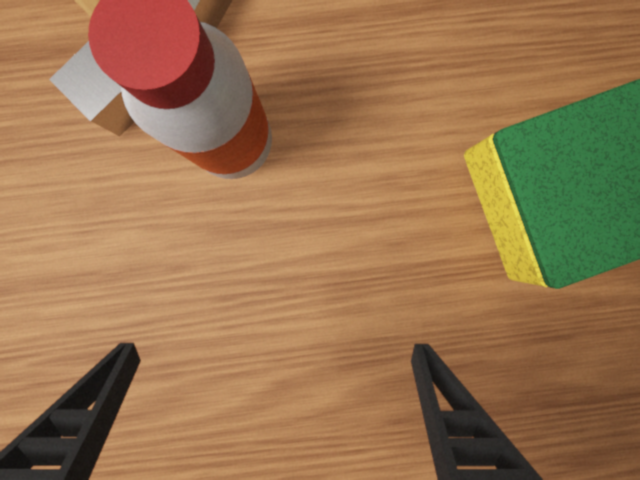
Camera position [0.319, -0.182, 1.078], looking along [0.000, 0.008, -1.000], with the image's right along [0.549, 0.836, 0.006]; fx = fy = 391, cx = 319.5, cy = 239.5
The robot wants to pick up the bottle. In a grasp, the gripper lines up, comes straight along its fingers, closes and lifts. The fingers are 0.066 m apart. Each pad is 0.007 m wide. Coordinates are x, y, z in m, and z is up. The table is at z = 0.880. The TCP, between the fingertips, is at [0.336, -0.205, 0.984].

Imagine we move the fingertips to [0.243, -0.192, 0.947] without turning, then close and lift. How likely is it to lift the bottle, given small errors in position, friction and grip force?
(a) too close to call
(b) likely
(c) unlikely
b
